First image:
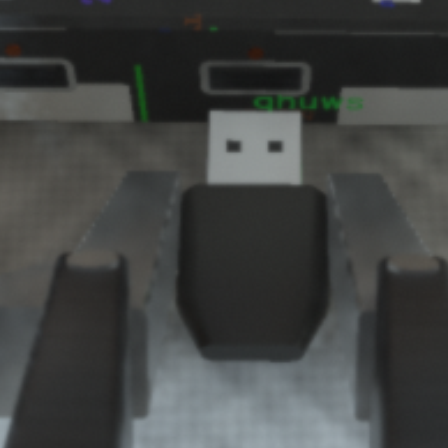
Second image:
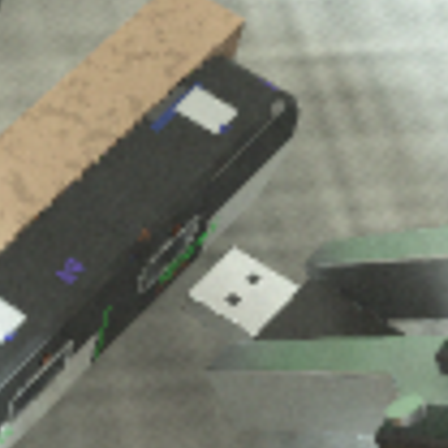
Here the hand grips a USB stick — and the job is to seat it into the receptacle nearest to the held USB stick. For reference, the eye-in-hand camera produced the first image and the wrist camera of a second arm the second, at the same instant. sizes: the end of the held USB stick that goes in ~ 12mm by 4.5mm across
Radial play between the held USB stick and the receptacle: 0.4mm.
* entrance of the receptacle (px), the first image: (255, 78)
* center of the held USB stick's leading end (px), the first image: (254, 120)
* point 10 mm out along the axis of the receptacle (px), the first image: (254, 139)
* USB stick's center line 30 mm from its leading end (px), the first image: (252, 325)
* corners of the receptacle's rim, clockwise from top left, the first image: (207, 65), (303, 66), (301, 90), (208, 89)
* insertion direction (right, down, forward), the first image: [0.00, -0.87, 0.49]
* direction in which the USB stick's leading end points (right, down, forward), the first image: [0.00, -0.87, 0.50]
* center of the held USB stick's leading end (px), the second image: (207, 278)
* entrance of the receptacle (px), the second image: (168, 254)
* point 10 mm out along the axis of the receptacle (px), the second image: (224, 289)
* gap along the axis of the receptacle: 7.1 mm
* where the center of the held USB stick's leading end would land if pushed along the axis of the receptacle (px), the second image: (168, 254)
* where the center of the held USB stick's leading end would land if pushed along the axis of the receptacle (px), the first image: (255, 77)
